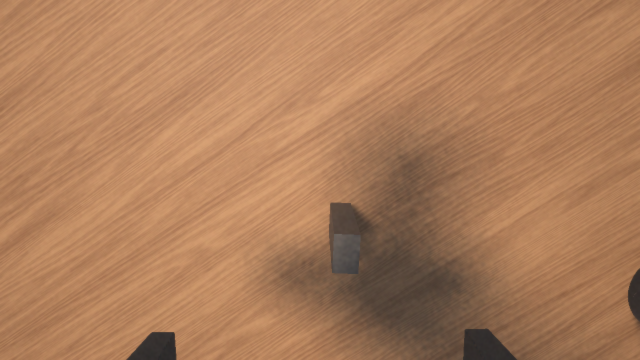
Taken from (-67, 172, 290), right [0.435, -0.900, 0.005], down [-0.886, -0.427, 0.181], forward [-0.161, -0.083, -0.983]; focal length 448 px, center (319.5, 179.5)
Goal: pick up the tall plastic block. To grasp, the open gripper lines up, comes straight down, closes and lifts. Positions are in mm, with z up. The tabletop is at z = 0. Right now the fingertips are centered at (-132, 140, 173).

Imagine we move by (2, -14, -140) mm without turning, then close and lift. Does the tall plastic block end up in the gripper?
Yes

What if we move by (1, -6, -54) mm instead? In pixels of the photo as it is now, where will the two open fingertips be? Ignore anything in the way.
(233, 283) and (435, 281)

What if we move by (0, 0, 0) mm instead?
(175, 356) and (462, 353)

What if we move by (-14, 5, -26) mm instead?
(170, 343) and (407, 340)

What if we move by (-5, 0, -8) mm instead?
(177, 355) and (444, 352)

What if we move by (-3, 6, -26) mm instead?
(180, 314) and (420, 312)

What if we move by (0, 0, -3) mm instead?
(180, 349) and (459, 346)

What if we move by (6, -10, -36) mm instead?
(238, 298) and (464, 296)
